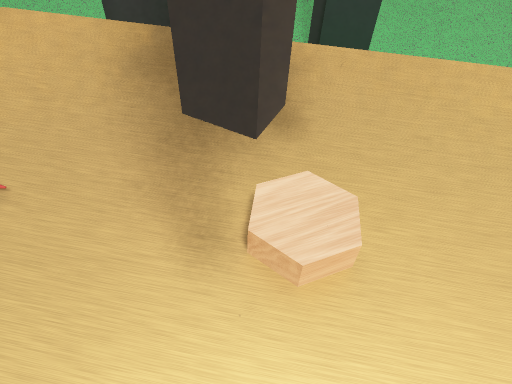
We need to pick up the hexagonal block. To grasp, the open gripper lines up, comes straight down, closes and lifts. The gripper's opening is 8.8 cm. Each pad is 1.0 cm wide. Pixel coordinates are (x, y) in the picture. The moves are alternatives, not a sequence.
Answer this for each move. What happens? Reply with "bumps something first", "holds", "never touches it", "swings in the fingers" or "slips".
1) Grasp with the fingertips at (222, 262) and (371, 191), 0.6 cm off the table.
holds
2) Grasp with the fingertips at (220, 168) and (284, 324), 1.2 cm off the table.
slips
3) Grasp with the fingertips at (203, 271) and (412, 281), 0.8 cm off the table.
slips
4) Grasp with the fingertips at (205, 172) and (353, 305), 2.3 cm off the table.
never touches it
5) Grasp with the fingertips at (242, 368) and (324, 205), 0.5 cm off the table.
bumps something first
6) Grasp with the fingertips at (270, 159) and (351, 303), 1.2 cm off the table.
holds
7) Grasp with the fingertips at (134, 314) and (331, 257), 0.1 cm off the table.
bumps something first
